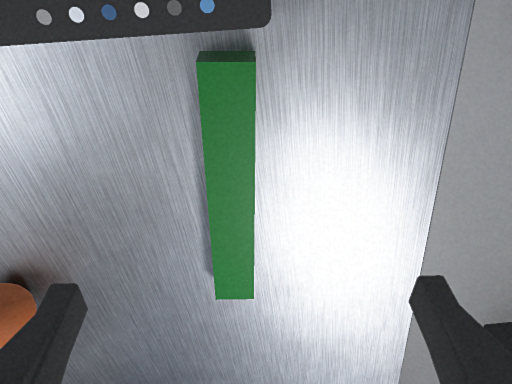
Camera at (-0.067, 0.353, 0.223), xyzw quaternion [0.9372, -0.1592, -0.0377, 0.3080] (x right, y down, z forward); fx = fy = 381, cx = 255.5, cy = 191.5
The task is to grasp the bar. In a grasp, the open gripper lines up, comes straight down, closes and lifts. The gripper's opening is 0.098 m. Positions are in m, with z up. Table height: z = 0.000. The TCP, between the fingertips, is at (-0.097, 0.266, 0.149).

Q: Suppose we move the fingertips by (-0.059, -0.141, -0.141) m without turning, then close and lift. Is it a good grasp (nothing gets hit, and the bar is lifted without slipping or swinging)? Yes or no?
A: Yes
